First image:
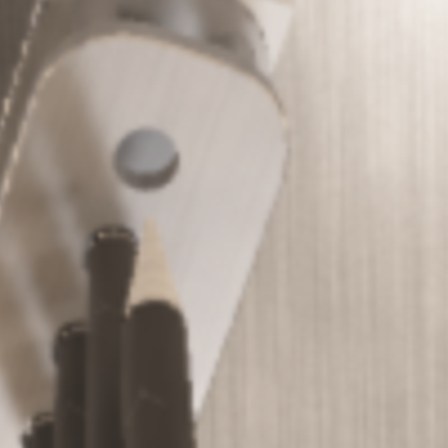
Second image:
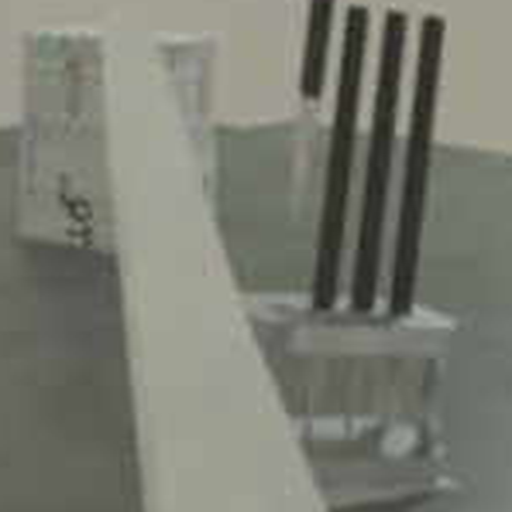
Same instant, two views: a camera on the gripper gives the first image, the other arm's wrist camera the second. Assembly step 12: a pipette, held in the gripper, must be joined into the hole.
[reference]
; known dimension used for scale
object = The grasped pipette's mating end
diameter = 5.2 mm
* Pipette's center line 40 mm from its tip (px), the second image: x=316, y=45
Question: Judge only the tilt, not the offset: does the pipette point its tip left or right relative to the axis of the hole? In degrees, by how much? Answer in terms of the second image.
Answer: 0°
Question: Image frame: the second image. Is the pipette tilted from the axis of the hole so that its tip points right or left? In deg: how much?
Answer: 0°
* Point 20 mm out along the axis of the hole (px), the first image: x=150, y=221
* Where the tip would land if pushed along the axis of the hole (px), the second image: x=283, y=308
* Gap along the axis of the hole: 18.7 mm
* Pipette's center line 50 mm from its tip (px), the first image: x=159, y=423
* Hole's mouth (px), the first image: x=146, y=159
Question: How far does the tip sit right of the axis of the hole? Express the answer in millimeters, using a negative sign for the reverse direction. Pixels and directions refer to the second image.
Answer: 0.3
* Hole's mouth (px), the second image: x=282, y=308
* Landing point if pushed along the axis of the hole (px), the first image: x=146, y=164
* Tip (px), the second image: x=294, y=223
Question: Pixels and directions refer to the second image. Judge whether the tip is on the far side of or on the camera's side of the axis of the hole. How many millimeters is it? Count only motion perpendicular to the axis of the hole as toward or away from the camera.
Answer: Far side, 0.4 mm
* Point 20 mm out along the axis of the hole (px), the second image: x=293, y=218
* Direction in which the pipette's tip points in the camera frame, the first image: [-0.02, -0.42, 0.91]
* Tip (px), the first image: x=150, y=222
